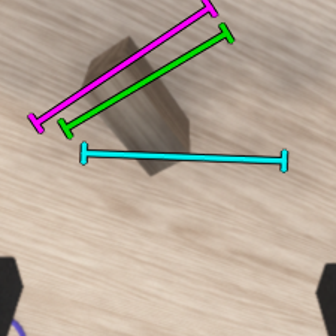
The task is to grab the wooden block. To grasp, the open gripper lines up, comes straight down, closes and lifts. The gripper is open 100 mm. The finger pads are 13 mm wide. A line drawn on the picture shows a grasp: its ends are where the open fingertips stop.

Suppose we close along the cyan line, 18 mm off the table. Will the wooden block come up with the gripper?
No
